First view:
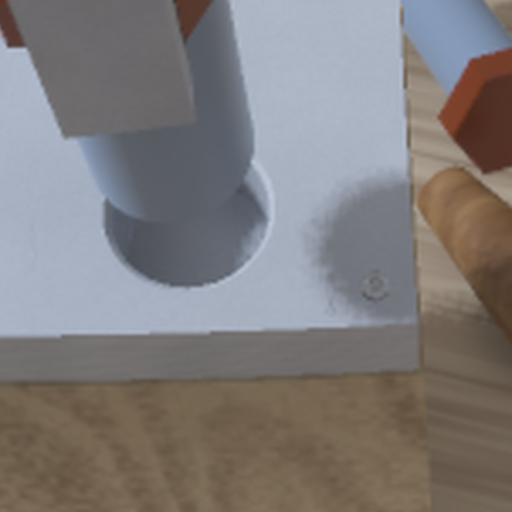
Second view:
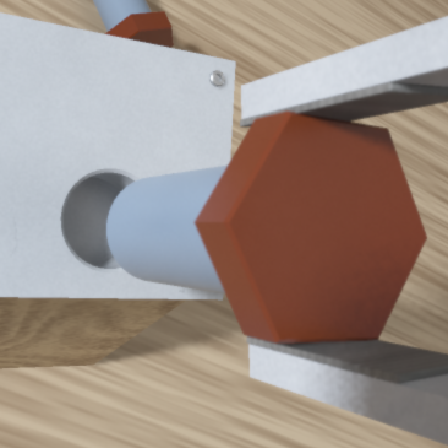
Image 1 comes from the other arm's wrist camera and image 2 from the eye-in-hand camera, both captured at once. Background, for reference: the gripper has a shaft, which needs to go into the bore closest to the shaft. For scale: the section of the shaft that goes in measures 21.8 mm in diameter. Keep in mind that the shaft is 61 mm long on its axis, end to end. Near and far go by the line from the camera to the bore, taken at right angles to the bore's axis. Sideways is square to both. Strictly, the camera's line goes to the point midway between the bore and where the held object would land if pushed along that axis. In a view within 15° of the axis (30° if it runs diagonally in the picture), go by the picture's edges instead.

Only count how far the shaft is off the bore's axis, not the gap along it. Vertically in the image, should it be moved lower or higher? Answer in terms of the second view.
Higher
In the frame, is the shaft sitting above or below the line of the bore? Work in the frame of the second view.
Below
